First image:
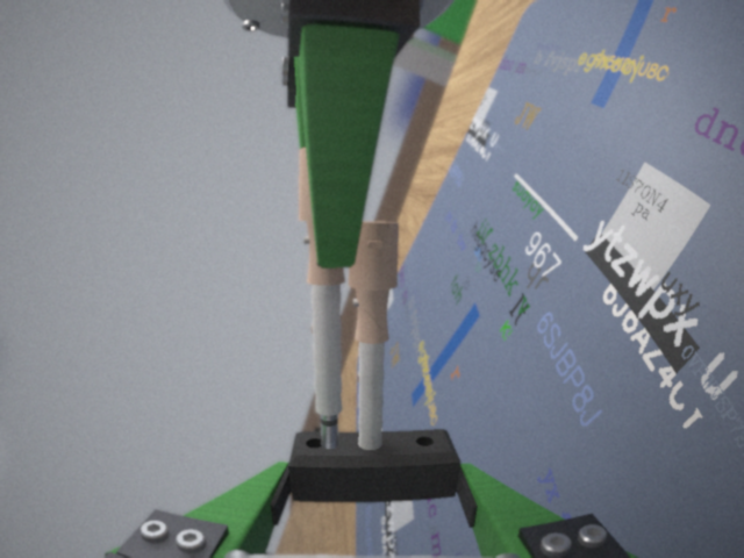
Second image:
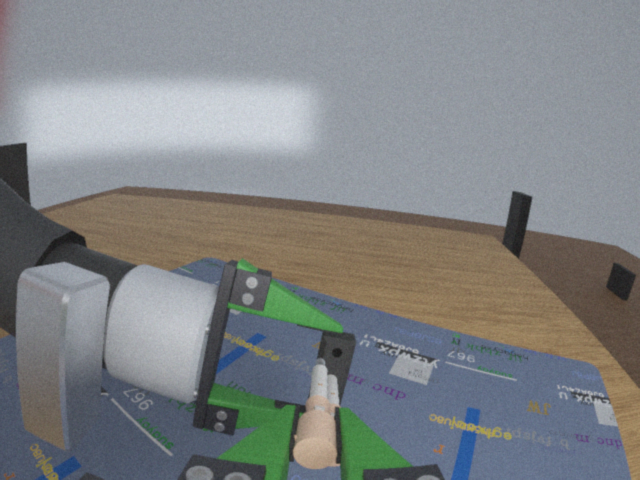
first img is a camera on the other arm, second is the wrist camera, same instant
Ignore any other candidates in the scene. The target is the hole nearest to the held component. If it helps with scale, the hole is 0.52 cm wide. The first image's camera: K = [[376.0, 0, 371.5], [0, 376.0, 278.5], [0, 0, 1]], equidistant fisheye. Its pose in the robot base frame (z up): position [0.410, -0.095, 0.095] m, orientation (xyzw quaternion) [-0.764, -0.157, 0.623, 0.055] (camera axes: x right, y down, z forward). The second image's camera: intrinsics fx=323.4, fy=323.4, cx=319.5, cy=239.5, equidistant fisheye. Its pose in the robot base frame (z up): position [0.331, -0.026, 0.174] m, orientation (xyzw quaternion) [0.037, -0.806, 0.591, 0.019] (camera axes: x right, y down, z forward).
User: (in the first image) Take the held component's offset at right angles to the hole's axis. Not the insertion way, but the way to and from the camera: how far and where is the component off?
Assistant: 7.8 mm too close to the camera
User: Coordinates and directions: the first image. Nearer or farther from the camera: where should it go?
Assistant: farther
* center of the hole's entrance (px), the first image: x=314, y=443
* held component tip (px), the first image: x=330, y=444
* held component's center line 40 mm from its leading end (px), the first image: x=326, y=295
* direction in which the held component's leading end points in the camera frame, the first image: [-0.01, 0.98, 0.18]
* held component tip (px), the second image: x=320, y=362
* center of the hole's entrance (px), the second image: x=337, y=352
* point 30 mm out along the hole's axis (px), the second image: x=339, y=377
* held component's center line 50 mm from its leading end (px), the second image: x=317, y=415
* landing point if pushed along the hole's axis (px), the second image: x=320, y=358
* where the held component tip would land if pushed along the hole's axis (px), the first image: x=330, y=458
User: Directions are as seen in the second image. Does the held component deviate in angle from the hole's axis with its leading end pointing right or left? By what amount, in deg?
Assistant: 0°
